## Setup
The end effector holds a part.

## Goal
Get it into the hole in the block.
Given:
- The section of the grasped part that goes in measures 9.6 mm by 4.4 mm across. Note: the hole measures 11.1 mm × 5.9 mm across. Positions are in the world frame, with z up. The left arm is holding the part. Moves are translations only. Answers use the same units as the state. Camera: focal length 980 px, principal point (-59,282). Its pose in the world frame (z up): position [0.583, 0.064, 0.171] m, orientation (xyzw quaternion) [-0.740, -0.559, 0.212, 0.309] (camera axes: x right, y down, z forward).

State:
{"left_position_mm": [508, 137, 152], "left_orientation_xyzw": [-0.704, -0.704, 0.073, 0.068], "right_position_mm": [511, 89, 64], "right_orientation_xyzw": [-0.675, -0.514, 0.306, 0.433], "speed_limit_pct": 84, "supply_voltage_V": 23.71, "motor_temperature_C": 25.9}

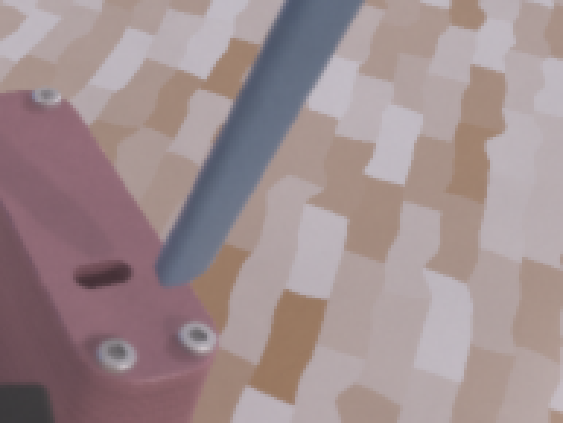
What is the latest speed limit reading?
84%

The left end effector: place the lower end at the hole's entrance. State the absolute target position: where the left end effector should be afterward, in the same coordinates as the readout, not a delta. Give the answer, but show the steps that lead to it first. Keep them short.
Now at [508, 137, 152]
Move by [-11, -7, -8]
x: 508 - 11 = 497
y: 137 - 7 = 130
z: 152 - 8 = 144
=> [497, 130, 144]
